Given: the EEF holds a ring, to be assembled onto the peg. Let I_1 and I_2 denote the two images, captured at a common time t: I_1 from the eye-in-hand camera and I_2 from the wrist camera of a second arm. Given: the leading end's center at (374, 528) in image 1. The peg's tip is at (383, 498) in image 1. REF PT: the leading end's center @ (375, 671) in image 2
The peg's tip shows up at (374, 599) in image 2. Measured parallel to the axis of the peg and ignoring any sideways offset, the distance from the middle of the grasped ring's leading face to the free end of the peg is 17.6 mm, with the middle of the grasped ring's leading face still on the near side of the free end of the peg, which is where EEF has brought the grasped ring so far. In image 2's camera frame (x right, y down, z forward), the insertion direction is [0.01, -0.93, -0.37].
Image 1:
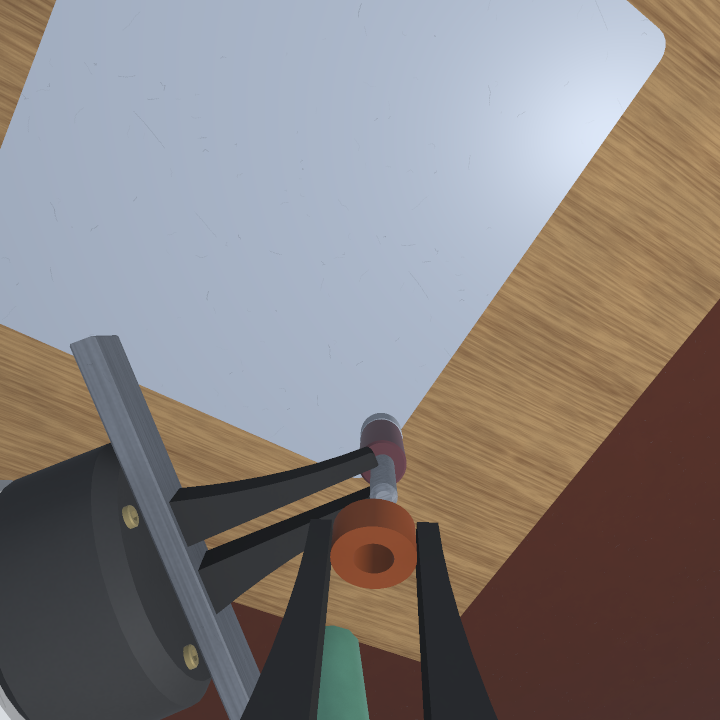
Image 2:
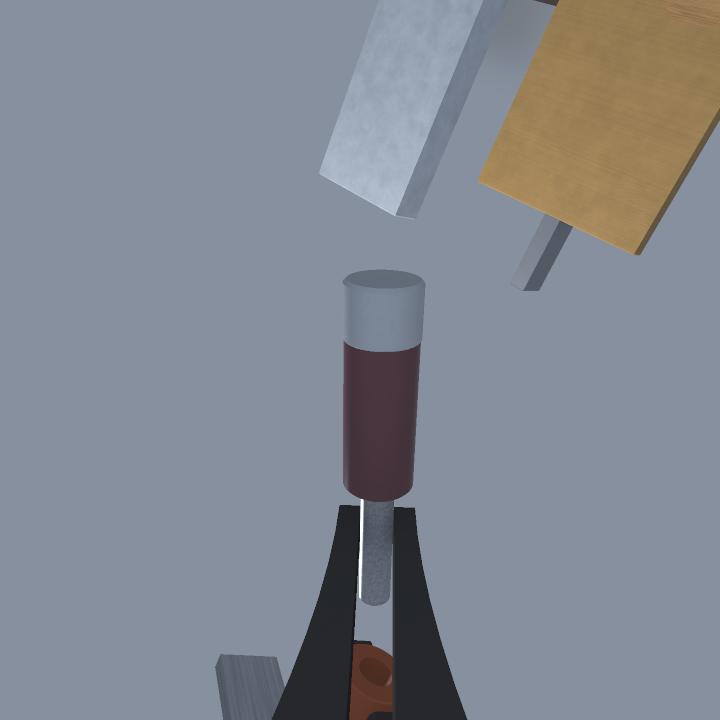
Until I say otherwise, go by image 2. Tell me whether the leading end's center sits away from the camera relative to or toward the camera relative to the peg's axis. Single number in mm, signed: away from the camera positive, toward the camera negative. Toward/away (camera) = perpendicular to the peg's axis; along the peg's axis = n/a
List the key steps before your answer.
Image 2: leading end at (375, 671), peg at (374, 599)
Image 1: leading end at (374, 528), peg at (383, 498)
Let g be the gap along the axis, d the offset away from image 2's camera, and s the offset to the right in image 2
s ≈ 0.7 mm
In image 2 it looks 14.1 mm out along the axis: 0.72 g - 0.69 d = 14.1
In image 1 it looks -2.1 mm across the axis (right is positive): 0.95 d - 0.32 s = -2.1
Solving: g = 17.7 mm, d = -2.0 mm
So: -2.0
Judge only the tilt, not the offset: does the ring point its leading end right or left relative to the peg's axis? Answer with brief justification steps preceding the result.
Leading end at (375, 671)
10 mm back along its center line: (357, 708)
If it were straight, that would be at (374, 705)
The difference has a component of 16.7 px left
At about 4.65 px/mm, that's 16.7 / 4.65 = 3.6 mm
Its tail end leans asin(3.6 / 10) = 21° that way, so its leading end points right
So: right
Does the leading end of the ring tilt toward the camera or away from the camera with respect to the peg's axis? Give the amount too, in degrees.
away, 9°
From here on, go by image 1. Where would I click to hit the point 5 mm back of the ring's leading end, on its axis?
(373, 548)
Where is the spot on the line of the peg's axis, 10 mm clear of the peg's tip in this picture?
(384, 514)
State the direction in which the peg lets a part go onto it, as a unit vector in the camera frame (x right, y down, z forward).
[0.03, -0.10, 0.99]
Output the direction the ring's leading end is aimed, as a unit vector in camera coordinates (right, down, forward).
[0.04, -0.48, 0.88]
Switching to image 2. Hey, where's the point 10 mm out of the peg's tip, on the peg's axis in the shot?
(373, 636)
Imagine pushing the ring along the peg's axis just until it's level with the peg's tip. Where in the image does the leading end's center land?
(377, 606)
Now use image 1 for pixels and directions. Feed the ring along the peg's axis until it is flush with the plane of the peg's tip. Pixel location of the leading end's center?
(374, 498)
